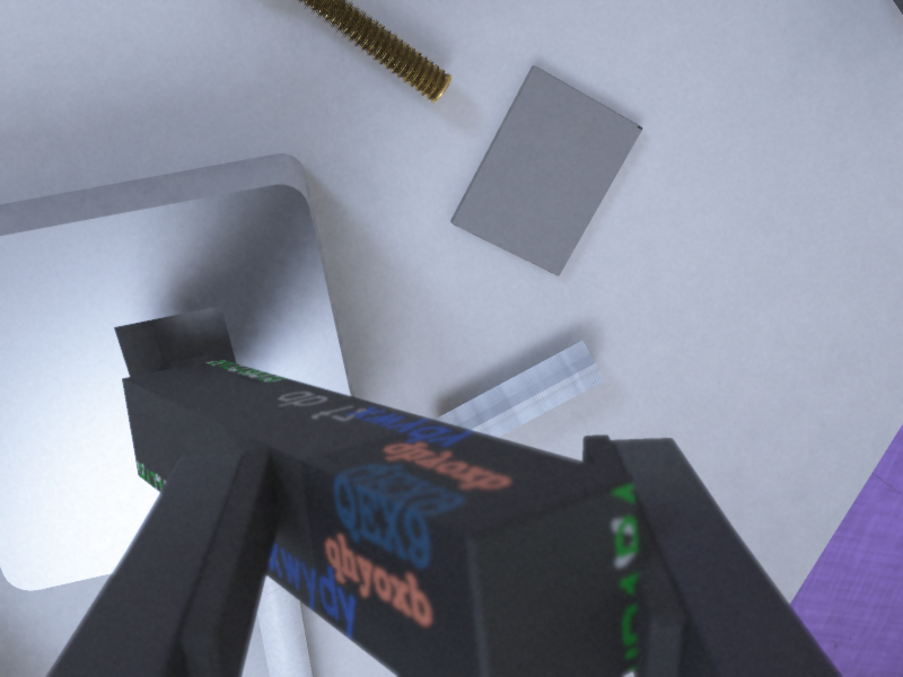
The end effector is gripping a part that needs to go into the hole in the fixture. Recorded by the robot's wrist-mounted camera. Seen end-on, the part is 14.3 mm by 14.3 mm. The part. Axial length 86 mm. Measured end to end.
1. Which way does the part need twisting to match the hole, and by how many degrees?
Counterclockwise, 8°

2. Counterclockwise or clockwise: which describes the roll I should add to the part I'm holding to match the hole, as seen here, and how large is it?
Counterclockwise, 8°.

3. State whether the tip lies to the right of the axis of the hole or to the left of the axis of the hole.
right

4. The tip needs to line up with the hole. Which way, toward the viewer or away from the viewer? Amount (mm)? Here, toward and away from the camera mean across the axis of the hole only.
toward, 3 mm

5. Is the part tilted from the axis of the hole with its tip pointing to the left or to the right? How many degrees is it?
left, 18 degrees

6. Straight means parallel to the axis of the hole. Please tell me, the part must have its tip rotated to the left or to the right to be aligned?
To the right.

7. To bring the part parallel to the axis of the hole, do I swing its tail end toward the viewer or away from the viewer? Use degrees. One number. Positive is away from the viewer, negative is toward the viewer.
+21

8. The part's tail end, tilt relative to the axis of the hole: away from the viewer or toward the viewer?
toward

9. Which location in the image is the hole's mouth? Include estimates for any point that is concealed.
(181, 364)

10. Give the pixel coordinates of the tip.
(179, 416)

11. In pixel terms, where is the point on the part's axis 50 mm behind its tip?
(329, 490)

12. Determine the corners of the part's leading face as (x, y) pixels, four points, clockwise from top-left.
(120, 378), (219, 358), (233, 451), (137, 475)

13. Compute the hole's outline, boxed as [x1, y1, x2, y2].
[113, 305, 246, 421]

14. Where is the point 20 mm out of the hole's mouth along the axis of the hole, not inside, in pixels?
(165, 420)

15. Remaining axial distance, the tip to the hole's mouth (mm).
12 mm

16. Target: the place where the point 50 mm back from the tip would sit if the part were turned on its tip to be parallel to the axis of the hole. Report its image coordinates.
(120, 642)

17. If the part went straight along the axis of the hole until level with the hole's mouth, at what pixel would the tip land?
(187, 384)

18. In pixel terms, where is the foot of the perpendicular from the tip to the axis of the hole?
(173, 394)
